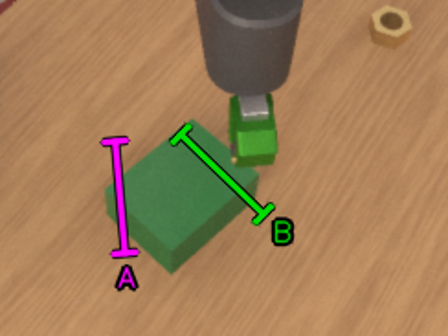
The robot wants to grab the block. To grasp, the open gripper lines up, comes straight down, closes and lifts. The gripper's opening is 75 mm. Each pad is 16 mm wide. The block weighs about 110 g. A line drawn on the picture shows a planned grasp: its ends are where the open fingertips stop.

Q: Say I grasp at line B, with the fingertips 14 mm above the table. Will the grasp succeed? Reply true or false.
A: true
